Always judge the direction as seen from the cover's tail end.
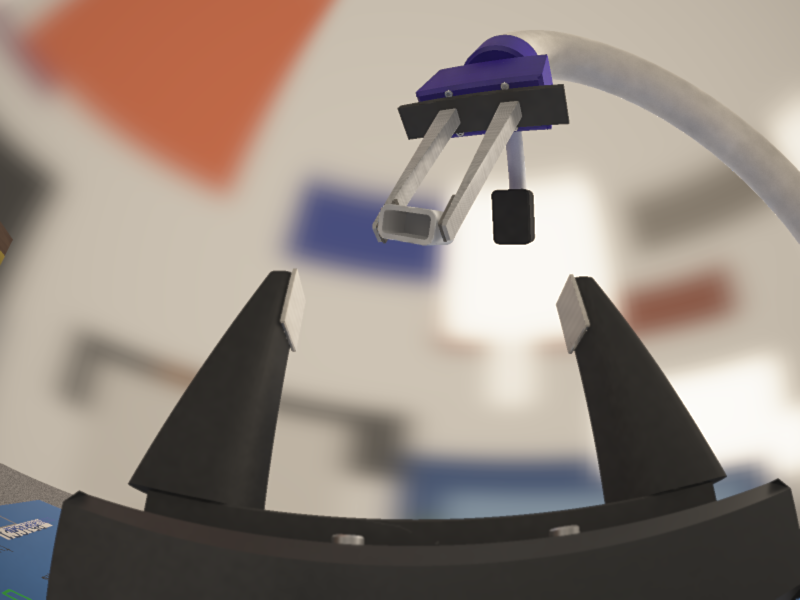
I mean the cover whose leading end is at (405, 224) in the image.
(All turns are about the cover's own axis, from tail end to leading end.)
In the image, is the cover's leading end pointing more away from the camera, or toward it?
Toward

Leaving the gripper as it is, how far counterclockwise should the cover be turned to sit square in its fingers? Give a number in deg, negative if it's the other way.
-10
